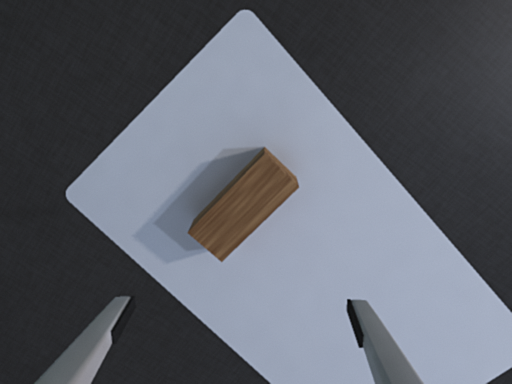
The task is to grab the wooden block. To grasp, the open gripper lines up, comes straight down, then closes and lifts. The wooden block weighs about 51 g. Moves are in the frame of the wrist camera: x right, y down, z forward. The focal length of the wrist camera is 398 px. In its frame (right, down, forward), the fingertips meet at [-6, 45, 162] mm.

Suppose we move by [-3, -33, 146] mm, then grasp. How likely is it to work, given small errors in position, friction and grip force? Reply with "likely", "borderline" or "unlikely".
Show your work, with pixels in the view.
Open fingertips: [188, 207] and [299, 208]
Their height above the table: 16 mm
Way in: clear.
The fingers overlap it by 14 mm from their tips.
Width at the pads: 51 mm
Once gripped, the pads press on it about 25° from head-on.
Weight: about 51 g
Center of mass: [243, 204], 3 mm horizontally from the middle of where it's gripped
The pads can hold that.
Answer: likely

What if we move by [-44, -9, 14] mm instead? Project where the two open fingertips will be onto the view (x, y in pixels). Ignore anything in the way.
[46, 271] and [238, 274]

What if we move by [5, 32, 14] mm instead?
[156, 365] and [351, 368]
